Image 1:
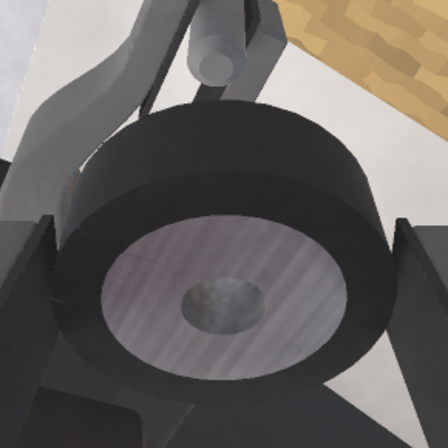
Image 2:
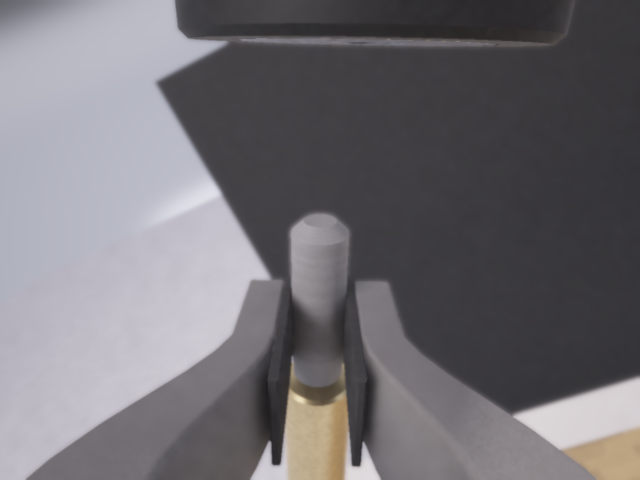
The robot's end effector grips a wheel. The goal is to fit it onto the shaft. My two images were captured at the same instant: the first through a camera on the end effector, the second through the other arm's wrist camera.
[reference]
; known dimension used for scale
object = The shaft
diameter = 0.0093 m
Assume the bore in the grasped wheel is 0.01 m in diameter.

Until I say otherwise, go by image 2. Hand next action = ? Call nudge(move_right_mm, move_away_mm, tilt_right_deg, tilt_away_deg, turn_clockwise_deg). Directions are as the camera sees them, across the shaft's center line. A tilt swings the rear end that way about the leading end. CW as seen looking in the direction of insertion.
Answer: nudge(-5.0, 7.3, 0, -3, 0)
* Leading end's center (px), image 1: (221, 225)
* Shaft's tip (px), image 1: (216, 68)
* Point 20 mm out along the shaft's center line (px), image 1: (214, 148)
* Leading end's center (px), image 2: (364, 43)
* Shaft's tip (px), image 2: (320, 220)
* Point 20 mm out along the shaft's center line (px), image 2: (322, 84)
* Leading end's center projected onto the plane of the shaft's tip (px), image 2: (353, 243)
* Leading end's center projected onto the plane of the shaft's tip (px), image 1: (223, 114)
